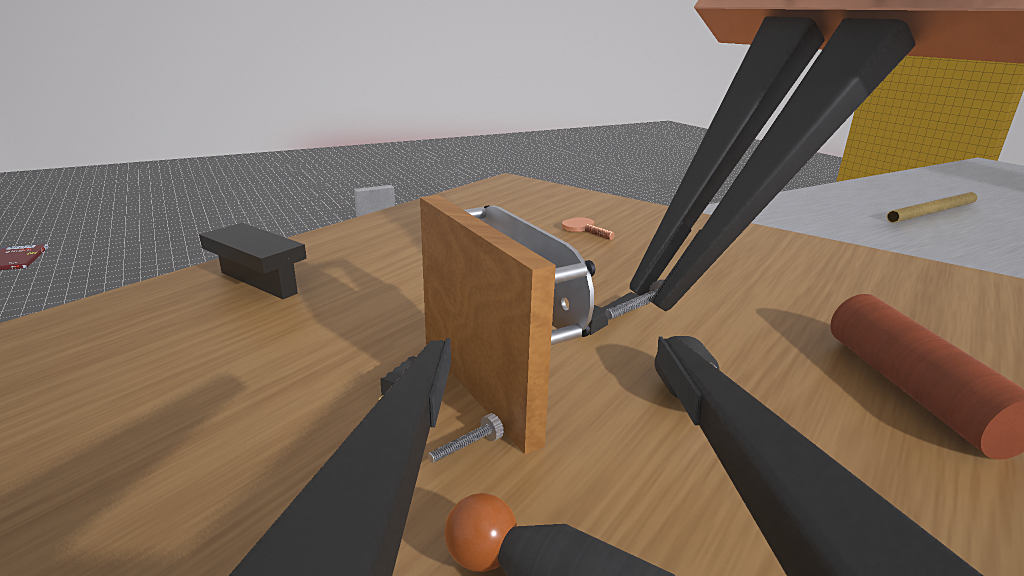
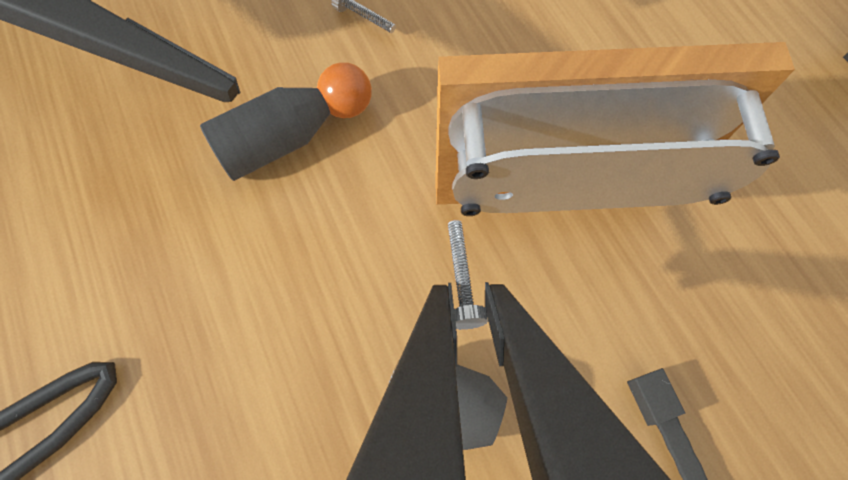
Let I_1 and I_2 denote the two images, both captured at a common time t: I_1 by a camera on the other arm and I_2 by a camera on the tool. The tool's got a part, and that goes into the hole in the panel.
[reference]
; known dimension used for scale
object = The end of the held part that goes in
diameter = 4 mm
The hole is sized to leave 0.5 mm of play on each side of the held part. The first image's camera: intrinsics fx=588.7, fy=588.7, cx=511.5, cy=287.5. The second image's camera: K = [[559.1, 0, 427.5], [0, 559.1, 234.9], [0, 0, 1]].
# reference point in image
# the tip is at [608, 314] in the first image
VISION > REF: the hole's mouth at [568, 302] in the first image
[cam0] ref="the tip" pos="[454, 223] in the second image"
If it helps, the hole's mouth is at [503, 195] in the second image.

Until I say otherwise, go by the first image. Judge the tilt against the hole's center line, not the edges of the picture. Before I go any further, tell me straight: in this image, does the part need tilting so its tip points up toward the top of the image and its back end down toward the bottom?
Yes

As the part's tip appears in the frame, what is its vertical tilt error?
Tip tilted down

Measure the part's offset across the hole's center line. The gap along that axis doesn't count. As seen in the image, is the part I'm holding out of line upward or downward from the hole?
downward

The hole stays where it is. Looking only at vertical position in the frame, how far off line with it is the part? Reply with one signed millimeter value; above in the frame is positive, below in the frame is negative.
-7.8 mm

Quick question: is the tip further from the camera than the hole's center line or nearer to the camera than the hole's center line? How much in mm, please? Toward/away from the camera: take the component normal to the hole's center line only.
Nearer, 11.6 mm

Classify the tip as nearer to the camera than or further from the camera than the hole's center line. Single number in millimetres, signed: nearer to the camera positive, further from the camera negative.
11.6
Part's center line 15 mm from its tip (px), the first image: [639, 301]
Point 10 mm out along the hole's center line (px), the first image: [590, 297]
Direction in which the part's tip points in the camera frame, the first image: [-0.83, 0.29, -0.48]
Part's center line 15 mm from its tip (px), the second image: [462, 274]
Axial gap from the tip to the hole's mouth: 7.4 mm
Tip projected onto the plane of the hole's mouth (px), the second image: [453, 198]
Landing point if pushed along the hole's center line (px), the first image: [592, 319]

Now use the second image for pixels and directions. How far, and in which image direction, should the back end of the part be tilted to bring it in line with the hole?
3.8° to the left

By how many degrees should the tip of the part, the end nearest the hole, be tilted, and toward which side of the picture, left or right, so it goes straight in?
3.8° to the right
